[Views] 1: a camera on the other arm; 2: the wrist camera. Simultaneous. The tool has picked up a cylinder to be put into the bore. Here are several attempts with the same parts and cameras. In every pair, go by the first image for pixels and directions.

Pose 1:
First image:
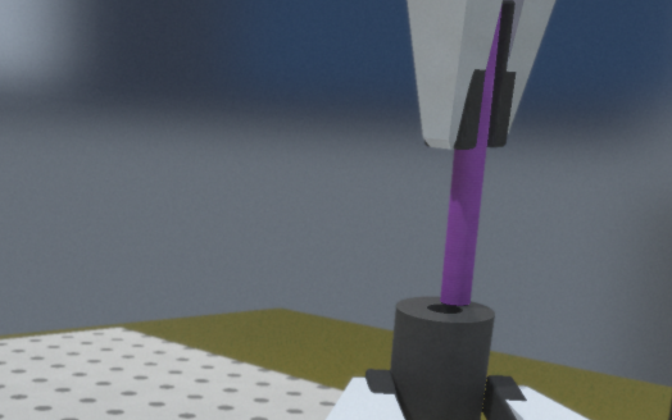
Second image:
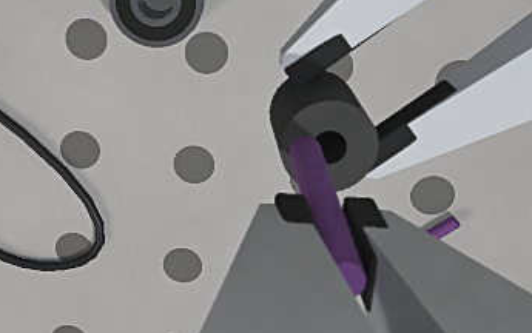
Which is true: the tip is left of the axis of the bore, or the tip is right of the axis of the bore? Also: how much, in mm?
2 mm right
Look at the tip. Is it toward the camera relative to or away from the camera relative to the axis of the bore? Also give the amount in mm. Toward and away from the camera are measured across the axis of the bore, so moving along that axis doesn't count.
4 mm away
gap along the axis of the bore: 0 mm

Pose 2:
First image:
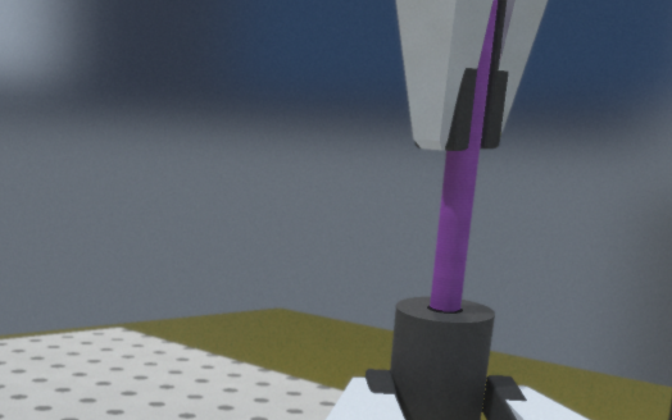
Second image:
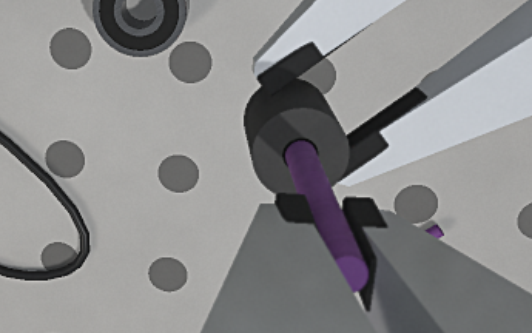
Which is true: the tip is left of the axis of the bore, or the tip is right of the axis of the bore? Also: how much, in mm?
0 mm
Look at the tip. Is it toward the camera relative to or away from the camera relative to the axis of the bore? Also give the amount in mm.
0 mm
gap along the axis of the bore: 0 mm

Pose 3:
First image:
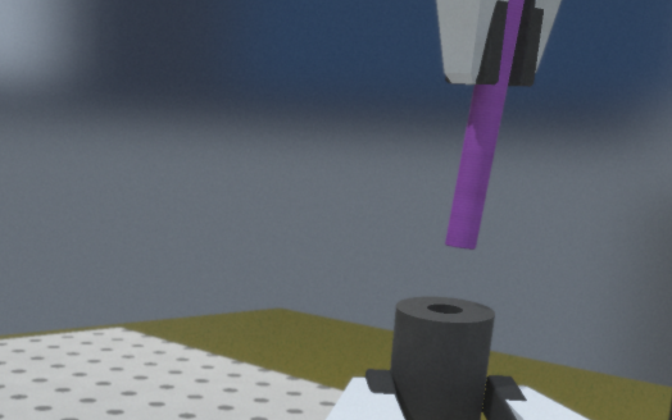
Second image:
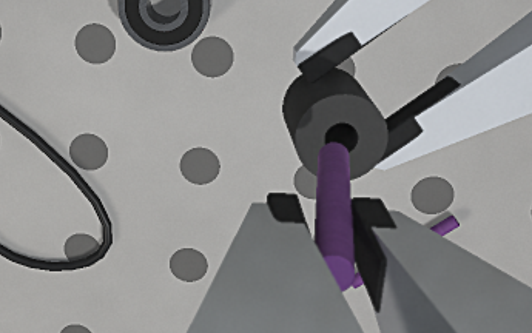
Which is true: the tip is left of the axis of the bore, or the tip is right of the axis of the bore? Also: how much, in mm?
1 mm right
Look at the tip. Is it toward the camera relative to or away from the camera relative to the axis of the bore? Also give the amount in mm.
3 mm away
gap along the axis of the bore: 11 mm

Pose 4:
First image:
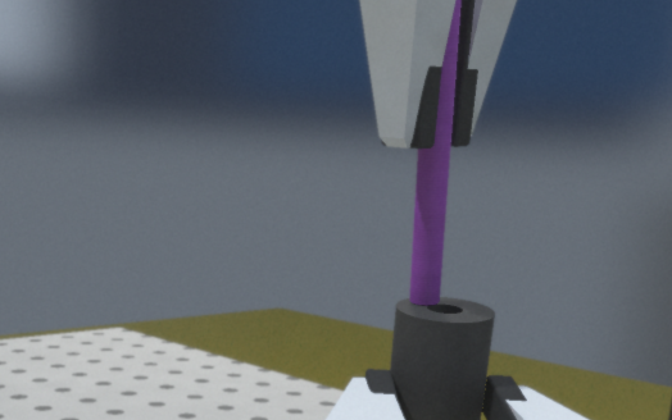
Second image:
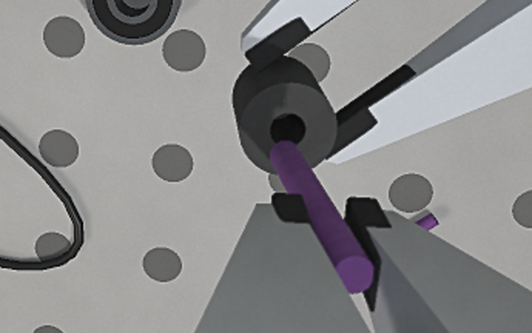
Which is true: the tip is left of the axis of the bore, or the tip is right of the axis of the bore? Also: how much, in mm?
4 mm left
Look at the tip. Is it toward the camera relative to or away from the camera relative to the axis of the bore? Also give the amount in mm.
2 mm away
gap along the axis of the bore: 0 mm

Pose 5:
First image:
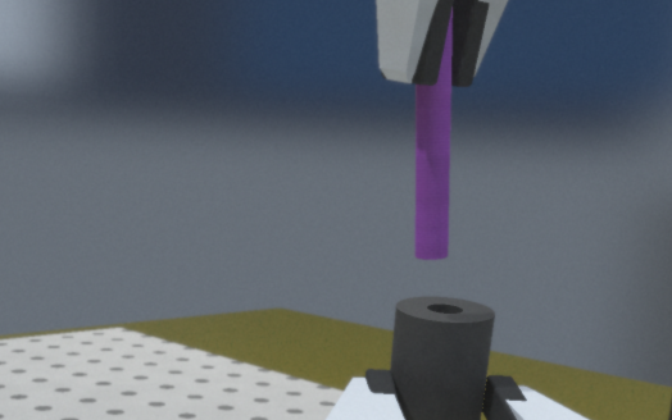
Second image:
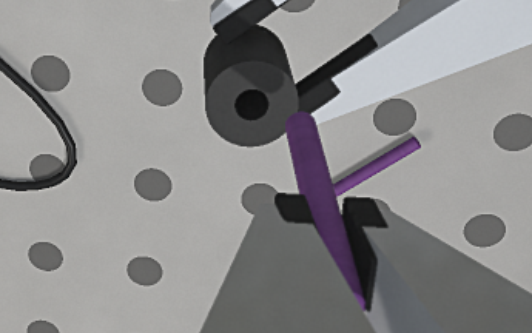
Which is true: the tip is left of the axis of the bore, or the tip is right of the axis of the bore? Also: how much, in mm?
3 mm left
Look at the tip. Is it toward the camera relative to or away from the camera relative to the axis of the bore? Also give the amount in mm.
7 mm toward
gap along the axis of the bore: 10 mm

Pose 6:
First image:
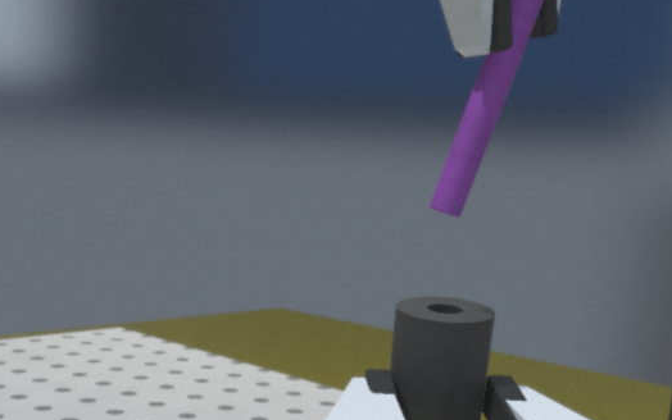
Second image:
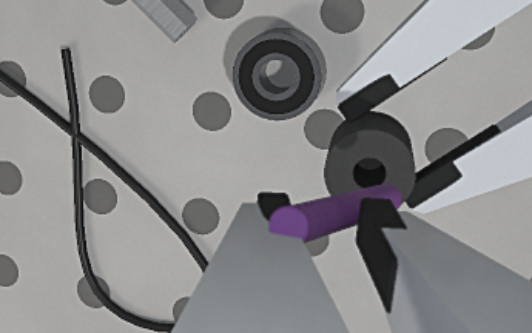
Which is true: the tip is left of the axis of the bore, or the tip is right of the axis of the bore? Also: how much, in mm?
2 mm left
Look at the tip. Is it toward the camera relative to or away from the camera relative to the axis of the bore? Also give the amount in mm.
3 mm toward
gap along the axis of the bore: 17 mm
